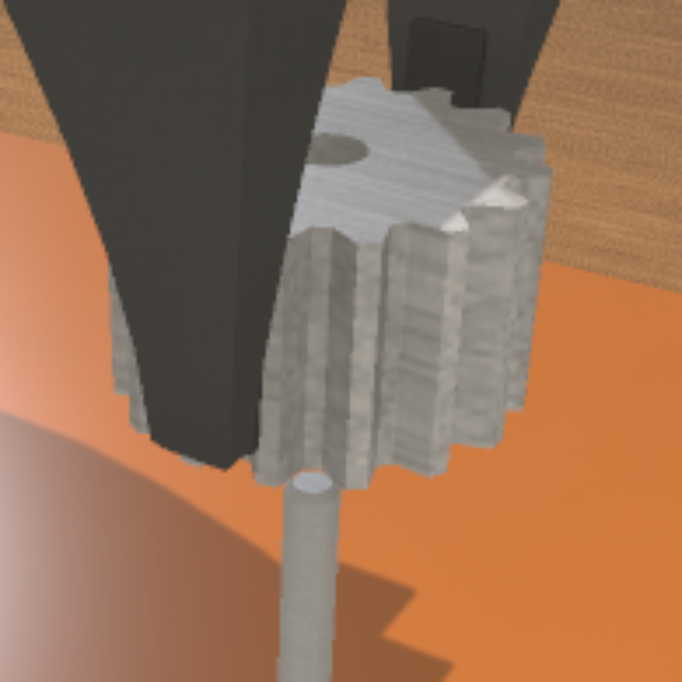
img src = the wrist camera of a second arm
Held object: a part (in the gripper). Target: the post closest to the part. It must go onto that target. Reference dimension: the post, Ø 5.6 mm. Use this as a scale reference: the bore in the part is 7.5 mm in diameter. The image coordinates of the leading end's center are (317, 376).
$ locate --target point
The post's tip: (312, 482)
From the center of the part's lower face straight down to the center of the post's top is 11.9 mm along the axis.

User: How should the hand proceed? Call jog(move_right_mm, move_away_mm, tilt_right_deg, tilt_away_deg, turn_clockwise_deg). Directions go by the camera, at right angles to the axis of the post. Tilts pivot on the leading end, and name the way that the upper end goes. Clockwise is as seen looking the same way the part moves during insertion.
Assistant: jog(-0.1, 0.0, 0, 0, 0)

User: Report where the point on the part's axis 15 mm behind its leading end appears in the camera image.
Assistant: (323, 231)

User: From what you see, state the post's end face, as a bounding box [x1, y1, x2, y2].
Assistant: [293, 471, 332, 492]

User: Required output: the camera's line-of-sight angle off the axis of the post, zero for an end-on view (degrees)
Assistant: 57°

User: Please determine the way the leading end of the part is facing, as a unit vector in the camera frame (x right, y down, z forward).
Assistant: [0.01, 0.85, 0.53]

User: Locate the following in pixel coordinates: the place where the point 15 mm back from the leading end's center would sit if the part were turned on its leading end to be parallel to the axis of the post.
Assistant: (323, 230)

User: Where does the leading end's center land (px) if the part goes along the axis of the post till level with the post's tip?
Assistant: (313, 482)
